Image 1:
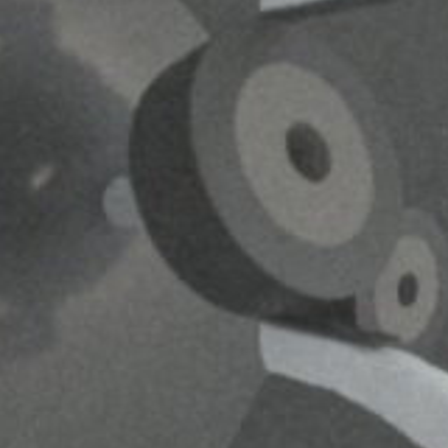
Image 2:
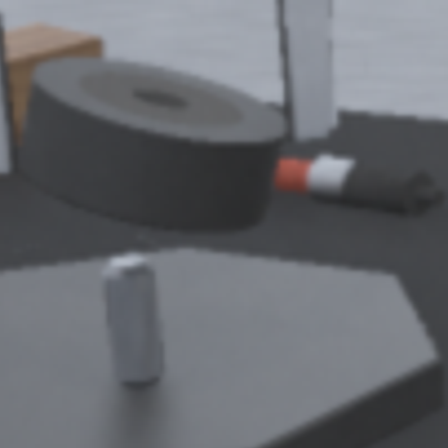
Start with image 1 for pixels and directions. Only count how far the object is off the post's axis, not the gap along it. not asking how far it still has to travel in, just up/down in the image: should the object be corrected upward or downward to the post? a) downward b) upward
a

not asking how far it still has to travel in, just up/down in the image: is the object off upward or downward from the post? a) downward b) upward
b

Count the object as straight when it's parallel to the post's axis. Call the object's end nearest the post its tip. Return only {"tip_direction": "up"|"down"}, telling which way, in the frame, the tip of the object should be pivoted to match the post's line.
{"tip_direction": "up"}

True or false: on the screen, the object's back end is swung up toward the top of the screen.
True

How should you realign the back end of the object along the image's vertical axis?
Tilt it down
